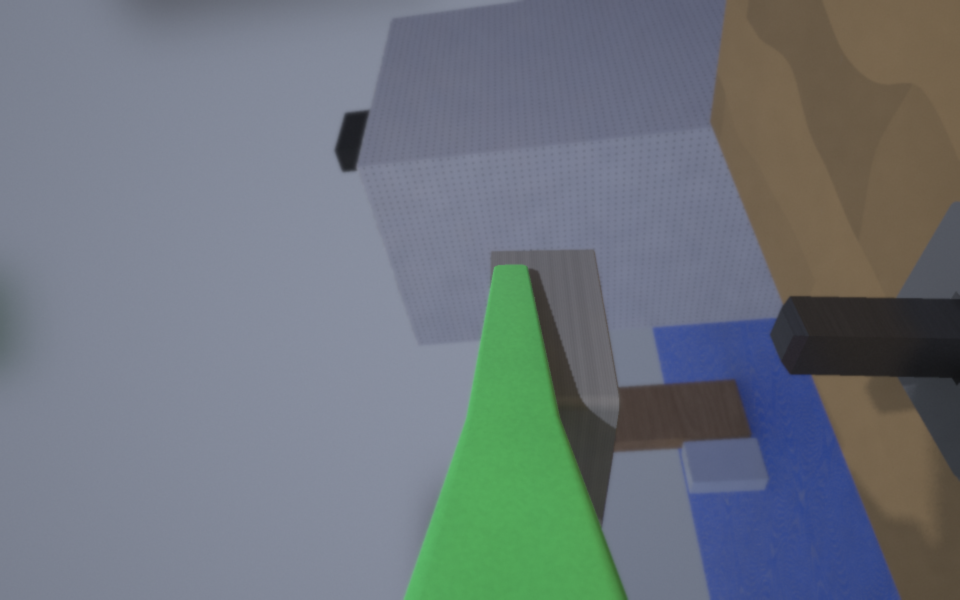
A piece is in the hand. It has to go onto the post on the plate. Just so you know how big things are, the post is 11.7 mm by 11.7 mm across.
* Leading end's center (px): (597, 390)
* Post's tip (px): (780, 335)
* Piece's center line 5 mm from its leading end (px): (572, 390)
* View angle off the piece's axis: 83 degrees
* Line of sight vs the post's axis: 66 degrees
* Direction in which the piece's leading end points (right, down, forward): [1.00, -0.01, -0.05]
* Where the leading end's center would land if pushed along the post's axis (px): (792, 394)
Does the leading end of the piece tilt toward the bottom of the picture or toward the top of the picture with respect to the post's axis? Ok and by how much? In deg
Up, 2 degrees
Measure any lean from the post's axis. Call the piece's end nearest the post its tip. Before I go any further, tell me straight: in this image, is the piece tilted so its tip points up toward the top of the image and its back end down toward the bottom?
Yes
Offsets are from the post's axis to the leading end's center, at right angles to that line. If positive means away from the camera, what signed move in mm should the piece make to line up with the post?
+4.6 mm
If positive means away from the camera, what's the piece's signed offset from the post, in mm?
-4.6 mm
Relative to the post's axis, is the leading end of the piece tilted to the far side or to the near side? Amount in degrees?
Near side, 2 degrees
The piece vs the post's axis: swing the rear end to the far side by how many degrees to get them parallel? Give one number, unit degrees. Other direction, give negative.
-2
